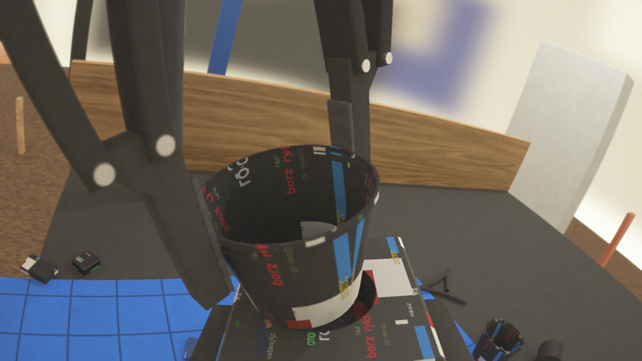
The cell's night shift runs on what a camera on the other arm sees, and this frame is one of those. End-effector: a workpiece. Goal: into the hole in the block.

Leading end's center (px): [305, 285]
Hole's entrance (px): [315, 290]
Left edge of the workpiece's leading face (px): [252, 291]
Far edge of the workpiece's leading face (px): [302, 251]
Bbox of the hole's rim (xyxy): [254, 257, 376, 332]
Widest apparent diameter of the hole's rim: 121 px
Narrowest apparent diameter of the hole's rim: 74 px
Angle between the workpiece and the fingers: 1.0 degrees
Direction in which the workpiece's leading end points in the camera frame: [0.12, 0.86, 0.50]
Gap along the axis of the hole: 4 mm
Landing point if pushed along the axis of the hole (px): [305, 293]
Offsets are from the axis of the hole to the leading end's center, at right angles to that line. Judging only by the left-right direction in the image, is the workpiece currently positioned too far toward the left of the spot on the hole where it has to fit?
Yes
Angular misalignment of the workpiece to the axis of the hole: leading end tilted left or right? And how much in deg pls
Right, 5.5 degrees
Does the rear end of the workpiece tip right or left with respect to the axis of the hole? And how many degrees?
Left, 5.5 degrees
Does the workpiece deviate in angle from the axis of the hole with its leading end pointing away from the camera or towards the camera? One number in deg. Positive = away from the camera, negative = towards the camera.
8.9
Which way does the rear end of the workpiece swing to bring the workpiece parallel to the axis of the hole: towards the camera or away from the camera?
Away
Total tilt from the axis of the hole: 10.4 degrees
